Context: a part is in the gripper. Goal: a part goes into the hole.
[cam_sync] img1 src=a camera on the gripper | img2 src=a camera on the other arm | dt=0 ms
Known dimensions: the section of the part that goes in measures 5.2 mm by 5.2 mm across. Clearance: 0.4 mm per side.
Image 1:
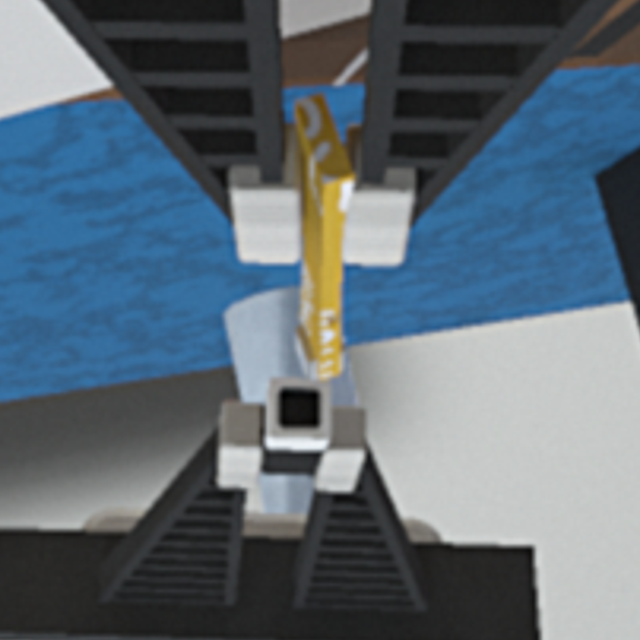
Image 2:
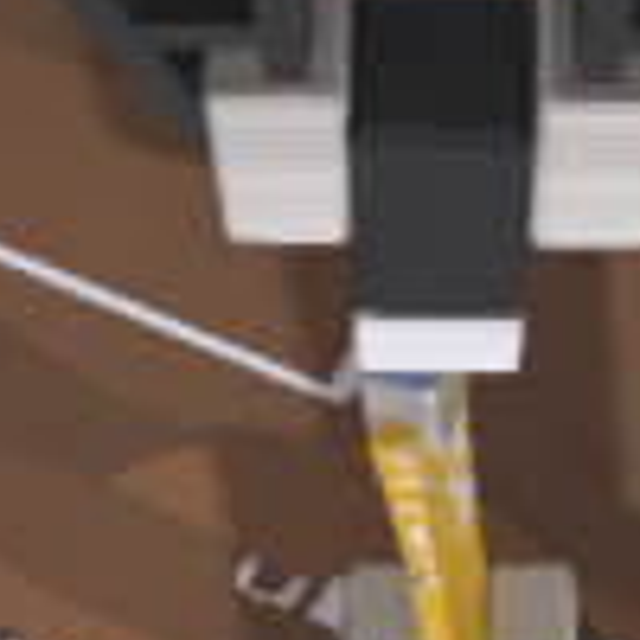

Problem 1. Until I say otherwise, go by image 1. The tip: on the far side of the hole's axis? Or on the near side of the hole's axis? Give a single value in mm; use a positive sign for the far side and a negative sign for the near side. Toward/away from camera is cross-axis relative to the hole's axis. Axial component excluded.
3.8
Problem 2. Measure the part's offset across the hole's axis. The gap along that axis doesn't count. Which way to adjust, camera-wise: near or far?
Near.
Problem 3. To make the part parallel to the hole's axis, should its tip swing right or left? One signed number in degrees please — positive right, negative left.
-5
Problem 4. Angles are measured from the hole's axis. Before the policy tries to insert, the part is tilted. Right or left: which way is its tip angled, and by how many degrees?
Right, 5 degrees
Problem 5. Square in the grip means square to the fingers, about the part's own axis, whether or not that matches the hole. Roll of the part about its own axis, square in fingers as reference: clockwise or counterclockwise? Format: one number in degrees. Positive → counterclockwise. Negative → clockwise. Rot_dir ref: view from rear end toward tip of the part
19
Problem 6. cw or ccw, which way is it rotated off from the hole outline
ccw
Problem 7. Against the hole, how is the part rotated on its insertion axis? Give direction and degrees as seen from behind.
Anticlockwise 19°
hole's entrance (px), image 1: (299, 408)
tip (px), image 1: (320, 358)
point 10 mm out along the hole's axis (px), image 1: (304, 388)
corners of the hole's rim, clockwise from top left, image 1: (279, 387), (320, 388), (320, 429), (277, 427)
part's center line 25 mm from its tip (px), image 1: (321, 292)
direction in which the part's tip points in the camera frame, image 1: [0.01, 0.38, 0.93]
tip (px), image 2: (408, 350)
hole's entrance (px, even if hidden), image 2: (438, 299)
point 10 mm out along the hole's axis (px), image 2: (437, 380)
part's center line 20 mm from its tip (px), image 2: (433, 486)
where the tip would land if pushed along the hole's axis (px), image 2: (407, 245)
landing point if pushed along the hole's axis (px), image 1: (312, 385)
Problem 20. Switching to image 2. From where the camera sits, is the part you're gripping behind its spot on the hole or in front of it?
Behind
